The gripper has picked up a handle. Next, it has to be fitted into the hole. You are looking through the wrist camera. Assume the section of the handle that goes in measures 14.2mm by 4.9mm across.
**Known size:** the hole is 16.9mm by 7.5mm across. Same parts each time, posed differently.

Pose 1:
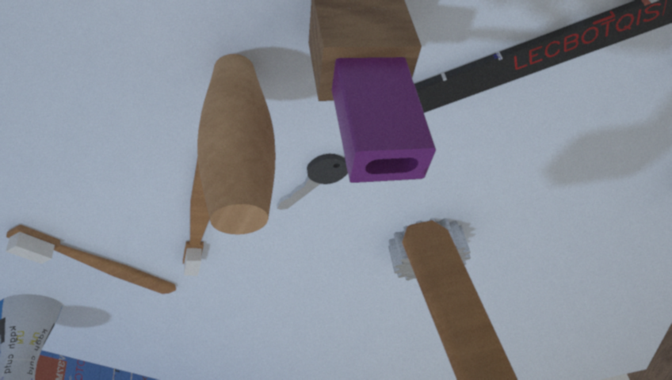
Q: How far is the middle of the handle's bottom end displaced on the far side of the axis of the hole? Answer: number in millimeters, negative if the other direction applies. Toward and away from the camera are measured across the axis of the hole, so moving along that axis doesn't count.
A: 3.3

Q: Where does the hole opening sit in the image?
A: (391, 166)

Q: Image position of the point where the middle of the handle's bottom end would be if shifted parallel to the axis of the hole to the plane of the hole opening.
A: (404, 169)

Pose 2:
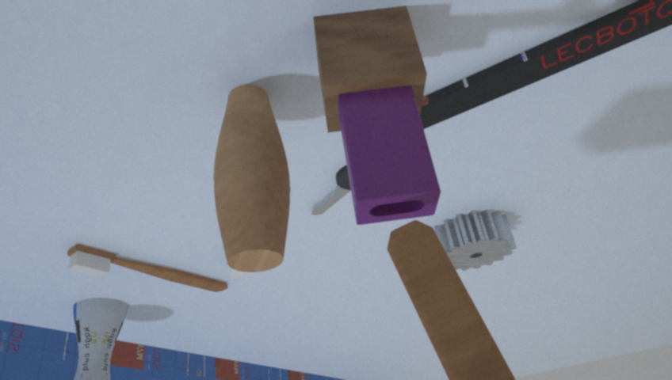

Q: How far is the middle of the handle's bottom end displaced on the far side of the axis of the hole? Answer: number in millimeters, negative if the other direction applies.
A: -4.7

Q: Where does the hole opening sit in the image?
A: (397, 208)

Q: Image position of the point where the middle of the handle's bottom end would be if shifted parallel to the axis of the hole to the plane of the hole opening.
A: (398, 200)

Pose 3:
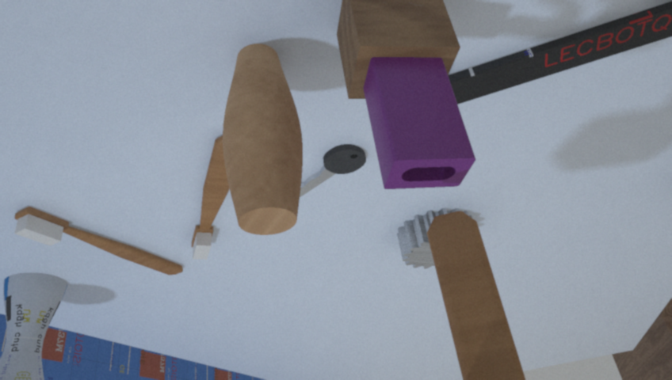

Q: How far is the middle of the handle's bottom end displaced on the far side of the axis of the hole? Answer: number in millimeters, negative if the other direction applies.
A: 1.0

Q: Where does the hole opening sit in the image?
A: (428, 174)

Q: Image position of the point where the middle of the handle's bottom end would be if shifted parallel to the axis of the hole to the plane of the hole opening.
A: (436, 173)

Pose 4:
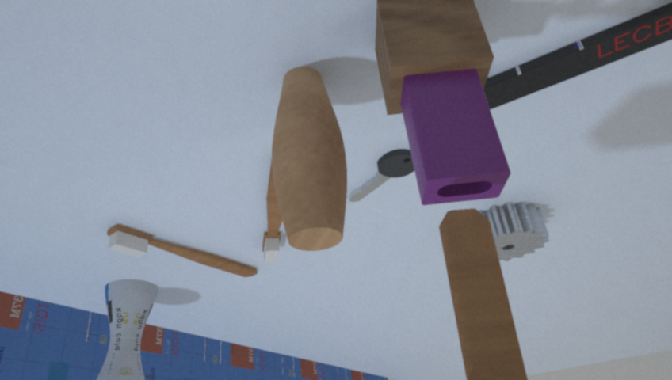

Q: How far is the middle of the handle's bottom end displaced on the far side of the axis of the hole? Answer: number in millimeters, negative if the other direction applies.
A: -7.4

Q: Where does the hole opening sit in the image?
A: (464, 189)

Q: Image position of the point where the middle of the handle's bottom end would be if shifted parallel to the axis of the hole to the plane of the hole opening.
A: (453, 179)

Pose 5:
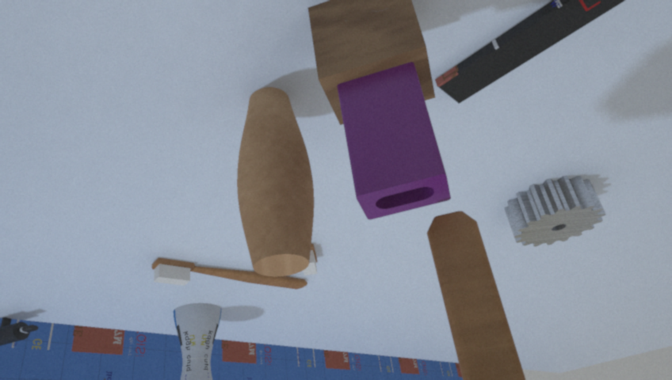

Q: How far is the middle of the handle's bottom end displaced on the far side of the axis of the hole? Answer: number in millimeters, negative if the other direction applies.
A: 8.0

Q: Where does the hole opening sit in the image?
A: (404, 198)

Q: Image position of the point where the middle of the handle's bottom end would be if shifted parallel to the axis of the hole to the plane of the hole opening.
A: (444, 202)

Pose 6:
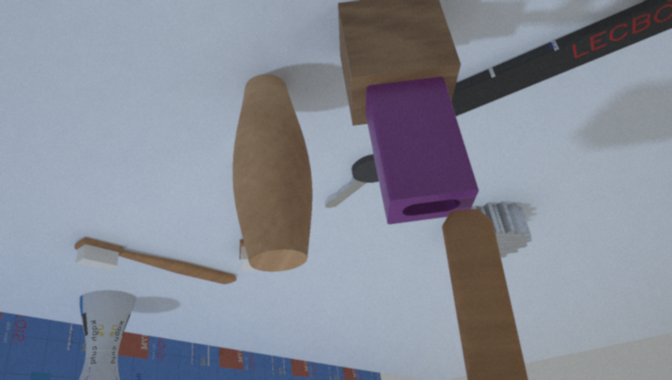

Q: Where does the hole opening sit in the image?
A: (431, 207)

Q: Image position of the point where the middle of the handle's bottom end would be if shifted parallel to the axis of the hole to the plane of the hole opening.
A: (462, 202)

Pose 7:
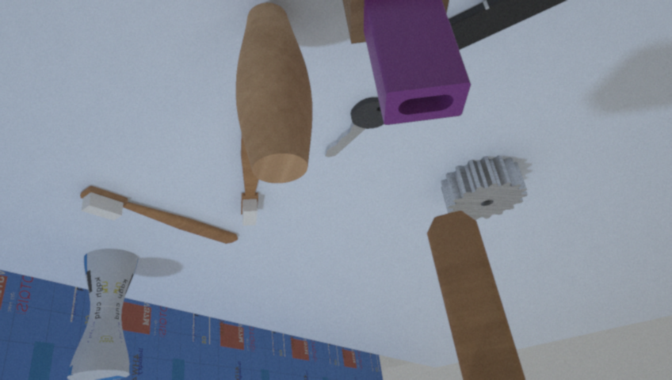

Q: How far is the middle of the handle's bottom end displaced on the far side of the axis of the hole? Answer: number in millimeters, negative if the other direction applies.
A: 9.5

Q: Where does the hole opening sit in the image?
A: (425, 104)

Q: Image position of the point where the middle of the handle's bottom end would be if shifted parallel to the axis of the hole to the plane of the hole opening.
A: (423, 124)
